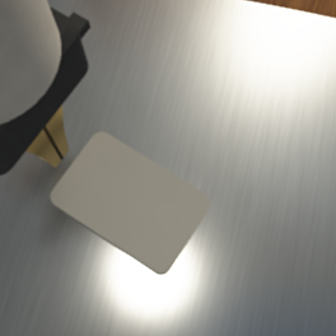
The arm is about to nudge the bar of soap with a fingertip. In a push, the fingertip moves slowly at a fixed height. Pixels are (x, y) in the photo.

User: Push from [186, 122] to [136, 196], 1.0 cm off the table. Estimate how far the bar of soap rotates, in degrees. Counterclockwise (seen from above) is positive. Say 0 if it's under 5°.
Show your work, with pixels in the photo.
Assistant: In the photo, it goes mostly down.
The center of mass is at [131, 204].
The push's line passes through the center of mass.
Pushing down, through the center of mass, slides it with almost no turn.
Answer: 0
